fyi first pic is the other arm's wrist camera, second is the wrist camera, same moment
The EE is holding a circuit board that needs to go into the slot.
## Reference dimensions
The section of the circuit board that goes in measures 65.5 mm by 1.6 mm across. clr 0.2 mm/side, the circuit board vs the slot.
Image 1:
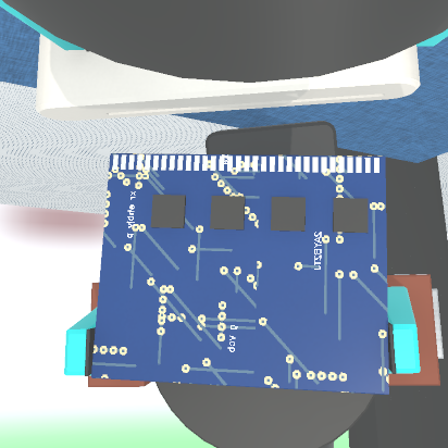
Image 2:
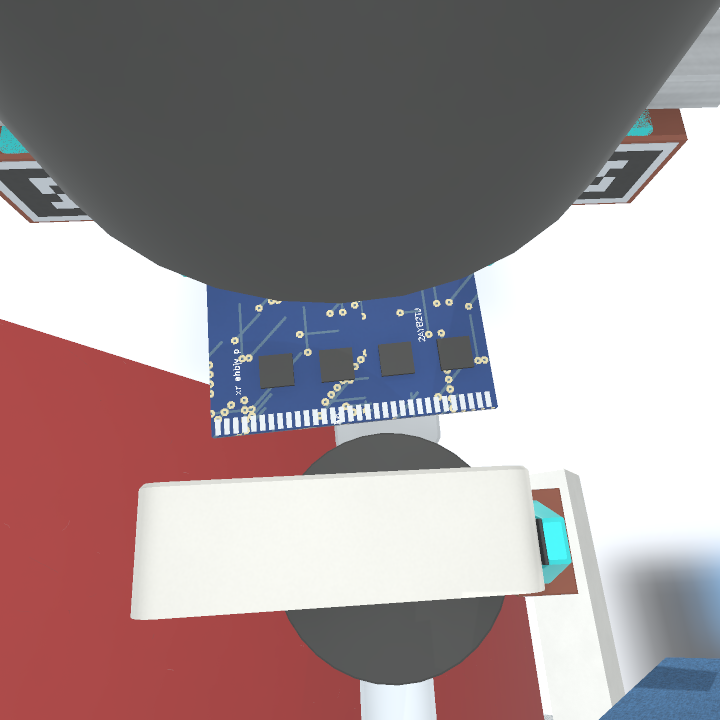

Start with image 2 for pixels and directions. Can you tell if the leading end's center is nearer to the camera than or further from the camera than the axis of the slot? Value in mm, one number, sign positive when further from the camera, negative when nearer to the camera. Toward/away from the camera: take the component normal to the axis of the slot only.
-5
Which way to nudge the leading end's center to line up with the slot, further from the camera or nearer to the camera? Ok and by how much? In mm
5 mm further
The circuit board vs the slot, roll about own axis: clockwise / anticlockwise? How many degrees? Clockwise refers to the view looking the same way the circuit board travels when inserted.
3° clockwise
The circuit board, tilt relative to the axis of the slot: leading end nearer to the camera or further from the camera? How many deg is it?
1° further
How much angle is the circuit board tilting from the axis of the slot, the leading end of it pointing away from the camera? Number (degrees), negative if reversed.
+1
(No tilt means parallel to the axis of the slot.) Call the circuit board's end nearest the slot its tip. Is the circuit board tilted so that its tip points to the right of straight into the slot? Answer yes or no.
yes
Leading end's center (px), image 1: (244, 155)
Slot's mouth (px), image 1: (240, 104)
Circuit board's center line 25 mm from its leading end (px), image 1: (240, 262)
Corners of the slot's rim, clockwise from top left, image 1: (109, 112), (380, 93), (379, 96), (112, 115)
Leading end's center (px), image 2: (356, 423)
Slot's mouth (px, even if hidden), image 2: (358, 473)
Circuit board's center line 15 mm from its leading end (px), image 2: (350, 360)
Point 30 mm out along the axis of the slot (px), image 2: (352, 350)
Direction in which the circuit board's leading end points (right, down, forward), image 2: [0.11, 0.96, -0.27]
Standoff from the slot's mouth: 11 mm
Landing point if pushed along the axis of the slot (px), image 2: (359, 472)
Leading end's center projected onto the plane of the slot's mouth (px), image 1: (243, 110)
